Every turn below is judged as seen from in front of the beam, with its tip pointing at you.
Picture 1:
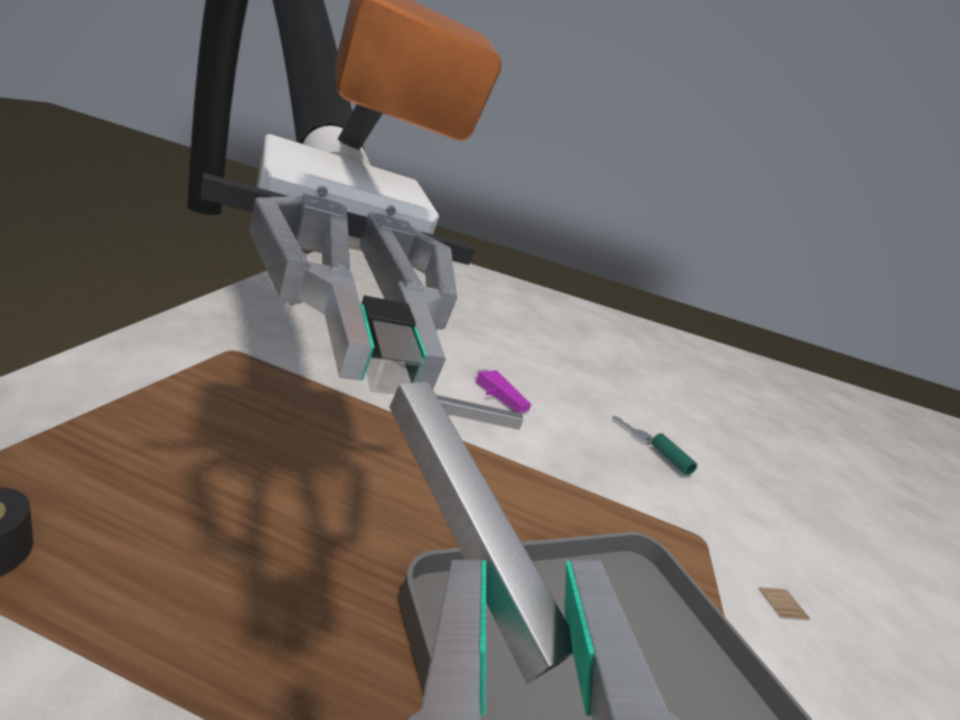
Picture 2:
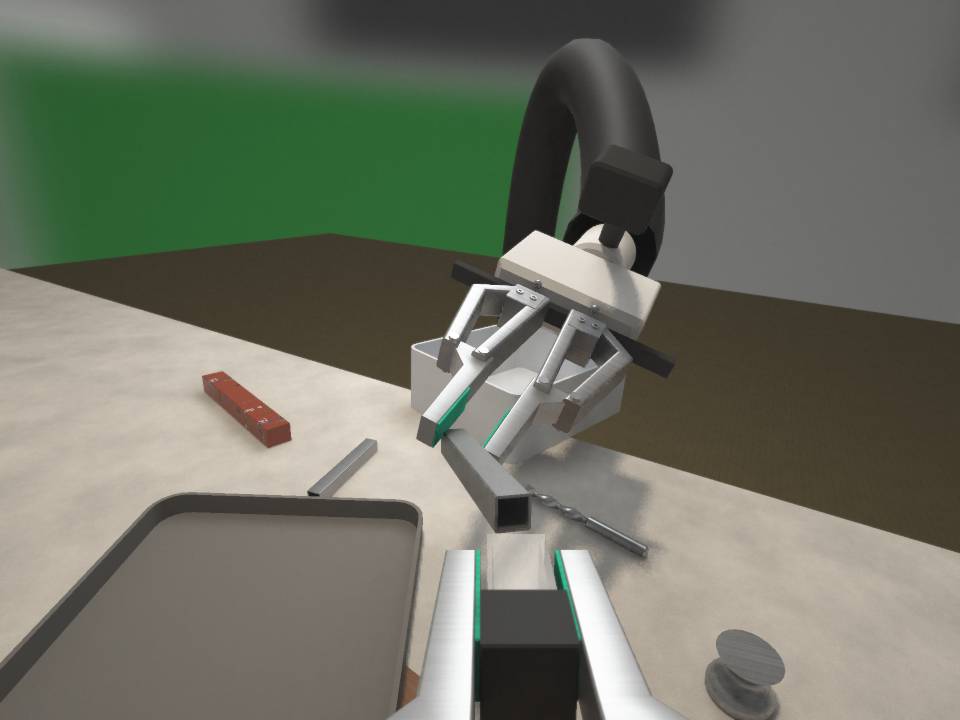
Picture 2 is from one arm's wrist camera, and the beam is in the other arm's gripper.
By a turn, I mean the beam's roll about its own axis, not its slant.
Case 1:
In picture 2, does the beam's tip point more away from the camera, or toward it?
Toward
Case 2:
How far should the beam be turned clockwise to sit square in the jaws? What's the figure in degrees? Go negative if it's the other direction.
27
